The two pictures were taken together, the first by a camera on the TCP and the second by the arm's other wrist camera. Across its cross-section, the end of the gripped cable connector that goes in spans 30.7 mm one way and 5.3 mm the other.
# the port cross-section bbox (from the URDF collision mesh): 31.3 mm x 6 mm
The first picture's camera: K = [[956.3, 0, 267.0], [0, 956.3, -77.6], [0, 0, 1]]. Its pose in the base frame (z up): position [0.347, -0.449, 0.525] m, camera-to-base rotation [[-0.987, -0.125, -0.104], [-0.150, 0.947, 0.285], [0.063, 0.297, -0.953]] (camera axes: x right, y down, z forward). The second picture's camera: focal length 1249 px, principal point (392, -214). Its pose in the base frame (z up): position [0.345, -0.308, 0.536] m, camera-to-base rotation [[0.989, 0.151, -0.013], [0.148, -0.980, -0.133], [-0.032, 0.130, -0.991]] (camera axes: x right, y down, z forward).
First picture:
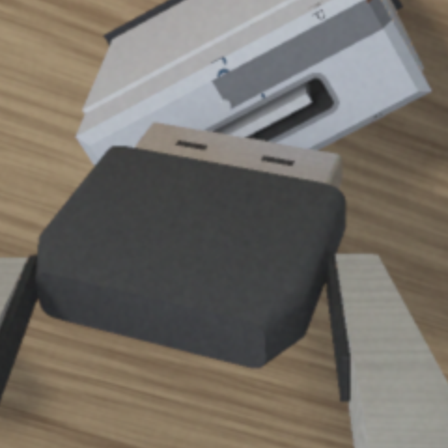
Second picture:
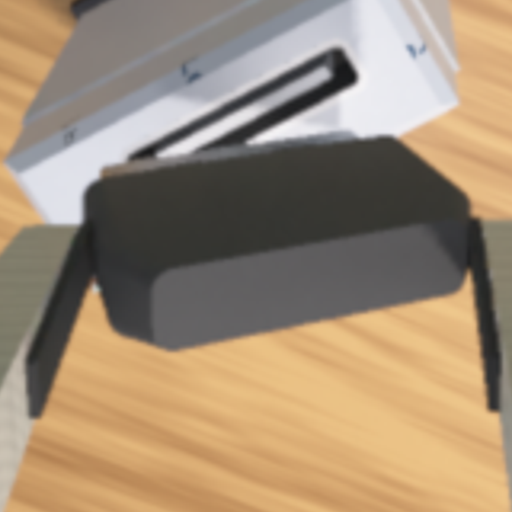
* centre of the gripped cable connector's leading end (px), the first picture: (244, 151)
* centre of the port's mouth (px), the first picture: (242, 135)
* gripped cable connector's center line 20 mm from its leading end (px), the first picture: (193, 238)
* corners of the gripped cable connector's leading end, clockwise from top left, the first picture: (151, 120), (342, 153), (342, 183), (153, 148)
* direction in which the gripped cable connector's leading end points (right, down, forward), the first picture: [0.32, -0.38, 0.87]
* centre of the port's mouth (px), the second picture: (242, 119)
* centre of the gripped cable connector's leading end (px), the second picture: (231, 168)
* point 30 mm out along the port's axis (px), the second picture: (212, 259)
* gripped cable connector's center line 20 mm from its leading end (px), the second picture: (275, 227)
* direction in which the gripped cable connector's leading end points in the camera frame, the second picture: [-0.35, -0.02, 0.94]
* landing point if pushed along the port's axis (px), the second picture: (239, 130)
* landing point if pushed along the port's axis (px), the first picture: (245, 125)

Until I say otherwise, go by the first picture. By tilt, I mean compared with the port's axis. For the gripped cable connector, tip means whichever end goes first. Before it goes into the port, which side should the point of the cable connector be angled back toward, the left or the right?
It should be angled back toward the left.

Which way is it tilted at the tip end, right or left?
right

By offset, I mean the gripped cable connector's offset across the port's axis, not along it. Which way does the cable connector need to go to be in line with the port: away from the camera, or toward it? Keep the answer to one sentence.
It needs to go away from the camera.

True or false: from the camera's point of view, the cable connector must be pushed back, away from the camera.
True

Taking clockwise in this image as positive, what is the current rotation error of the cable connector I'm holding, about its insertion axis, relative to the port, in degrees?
+29°

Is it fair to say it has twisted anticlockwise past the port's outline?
No

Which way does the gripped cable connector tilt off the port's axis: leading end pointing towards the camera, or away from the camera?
towards

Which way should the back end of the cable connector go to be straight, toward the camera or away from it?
Toward the camera, by 12°.
